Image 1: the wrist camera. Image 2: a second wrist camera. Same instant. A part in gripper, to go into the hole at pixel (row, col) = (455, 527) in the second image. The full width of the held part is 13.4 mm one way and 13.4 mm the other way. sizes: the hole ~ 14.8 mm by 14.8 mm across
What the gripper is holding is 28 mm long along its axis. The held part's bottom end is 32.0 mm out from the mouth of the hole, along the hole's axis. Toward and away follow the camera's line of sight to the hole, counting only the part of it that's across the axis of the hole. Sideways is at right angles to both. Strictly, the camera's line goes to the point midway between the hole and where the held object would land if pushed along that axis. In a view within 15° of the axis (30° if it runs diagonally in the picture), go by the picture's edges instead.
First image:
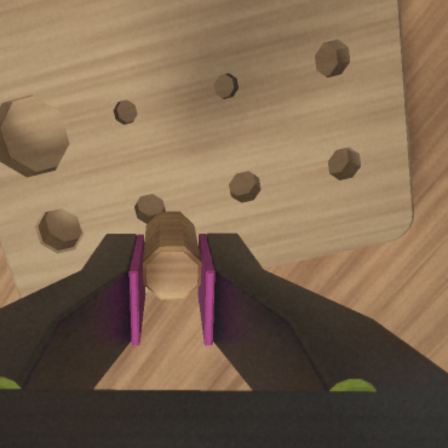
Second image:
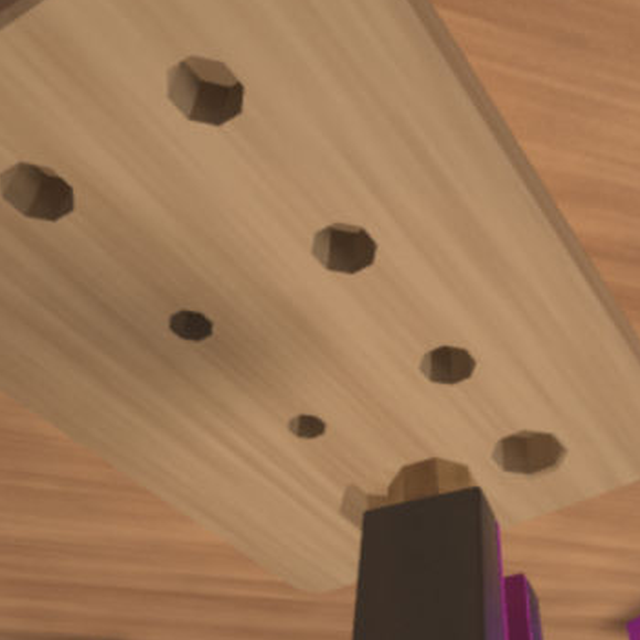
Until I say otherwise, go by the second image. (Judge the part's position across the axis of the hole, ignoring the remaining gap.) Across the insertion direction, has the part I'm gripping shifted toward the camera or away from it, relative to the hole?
It has shifted toward the camera.
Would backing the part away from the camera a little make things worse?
No
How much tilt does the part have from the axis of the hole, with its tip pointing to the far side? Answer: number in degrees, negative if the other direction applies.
+2
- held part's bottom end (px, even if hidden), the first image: x=170, y=233
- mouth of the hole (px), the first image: x=59, y=230
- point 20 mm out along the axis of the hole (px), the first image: x=45, y=248
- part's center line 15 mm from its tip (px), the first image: x=171, y=253
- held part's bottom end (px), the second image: x=432, y=482
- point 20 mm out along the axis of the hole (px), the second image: x=535, y=534
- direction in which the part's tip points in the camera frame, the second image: [-0.12, -0.70, 0.71]
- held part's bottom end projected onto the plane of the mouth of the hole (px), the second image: x=430, y=342
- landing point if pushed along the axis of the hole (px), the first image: x=170, y=206
